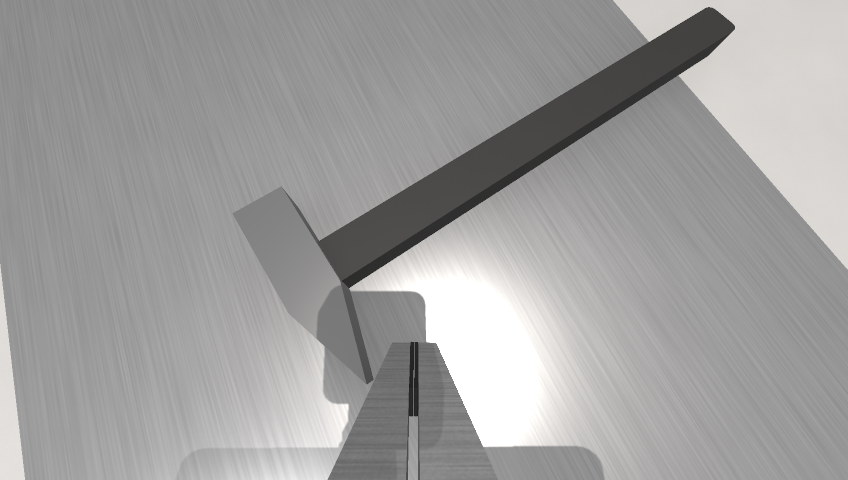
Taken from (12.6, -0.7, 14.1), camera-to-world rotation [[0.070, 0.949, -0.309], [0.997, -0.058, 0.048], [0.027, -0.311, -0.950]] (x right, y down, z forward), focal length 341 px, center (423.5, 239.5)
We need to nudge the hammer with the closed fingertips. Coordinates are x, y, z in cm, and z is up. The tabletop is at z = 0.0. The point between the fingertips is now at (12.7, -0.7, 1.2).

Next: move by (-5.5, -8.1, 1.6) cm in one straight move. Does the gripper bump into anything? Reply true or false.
true

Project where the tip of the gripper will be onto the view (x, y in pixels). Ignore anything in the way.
(174, 206)

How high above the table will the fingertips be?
2.8 cm
